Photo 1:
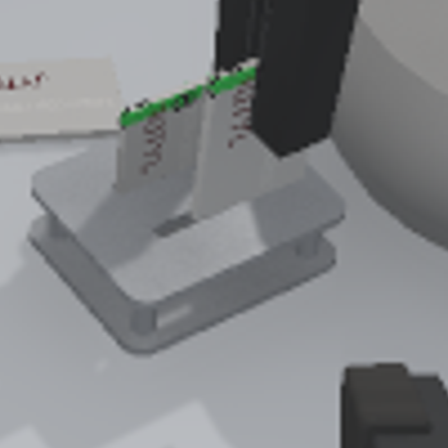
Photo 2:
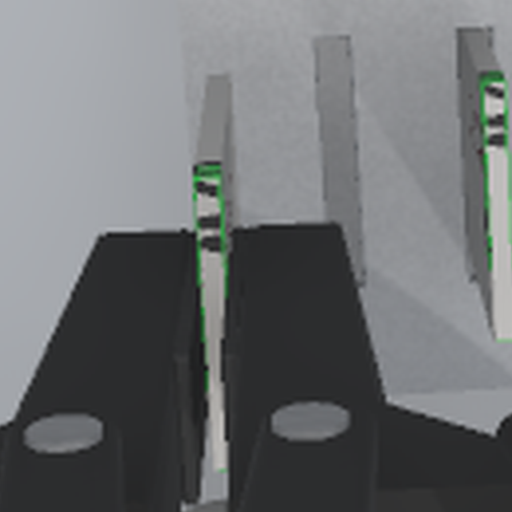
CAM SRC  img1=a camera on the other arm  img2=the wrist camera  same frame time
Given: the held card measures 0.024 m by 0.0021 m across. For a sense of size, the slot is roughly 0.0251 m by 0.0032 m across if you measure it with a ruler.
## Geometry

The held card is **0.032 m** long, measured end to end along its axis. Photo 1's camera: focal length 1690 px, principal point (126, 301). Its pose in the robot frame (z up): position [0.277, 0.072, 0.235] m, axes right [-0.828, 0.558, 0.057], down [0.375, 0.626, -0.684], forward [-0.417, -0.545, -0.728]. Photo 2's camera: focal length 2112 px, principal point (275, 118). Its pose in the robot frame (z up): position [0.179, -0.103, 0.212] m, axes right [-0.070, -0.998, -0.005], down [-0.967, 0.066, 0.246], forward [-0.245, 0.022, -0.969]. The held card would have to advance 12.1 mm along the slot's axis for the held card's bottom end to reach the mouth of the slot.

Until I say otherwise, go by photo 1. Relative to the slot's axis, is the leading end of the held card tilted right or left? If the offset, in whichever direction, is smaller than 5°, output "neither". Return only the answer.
neither
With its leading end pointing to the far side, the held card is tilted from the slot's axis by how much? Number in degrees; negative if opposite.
-1
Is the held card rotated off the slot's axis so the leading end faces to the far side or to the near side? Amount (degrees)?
1° to the near side
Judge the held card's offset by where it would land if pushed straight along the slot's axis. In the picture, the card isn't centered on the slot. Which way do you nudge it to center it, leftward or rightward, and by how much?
Leftward, 6.5 mm
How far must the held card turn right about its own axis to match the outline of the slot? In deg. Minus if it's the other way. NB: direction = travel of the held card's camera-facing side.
1
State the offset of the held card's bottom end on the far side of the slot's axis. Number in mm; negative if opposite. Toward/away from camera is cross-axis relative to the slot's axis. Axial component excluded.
-8.4
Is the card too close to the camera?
Yes.
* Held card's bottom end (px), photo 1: (247, 196)
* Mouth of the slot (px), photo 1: (210, 209)
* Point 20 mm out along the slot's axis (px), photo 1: (220, 129)
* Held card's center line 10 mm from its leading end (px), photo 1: (254, 155)
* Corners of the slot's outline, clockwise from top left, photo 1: (151, 227), (257, 181), (267, 191), (160, 237)
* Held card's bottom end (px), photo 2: (227, 201)
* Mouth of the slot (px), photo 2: (340, 165)
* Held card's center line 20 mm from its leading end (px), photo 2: (220, 274)
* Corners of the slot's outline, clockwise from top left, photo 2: (315, 40), (348, 37), (364, 287), (332, 289)
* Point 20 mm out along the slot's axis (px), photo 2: (345, 226)
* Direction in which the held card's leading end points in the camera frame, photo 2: [0.00, -0.26, 0.96]
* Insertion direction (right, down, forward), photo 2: [0.01, -0.25, 0.97]
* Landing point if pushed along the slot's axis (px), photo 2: (230, 165)
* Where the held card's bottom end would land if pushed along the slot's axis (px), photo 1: (240, 244)
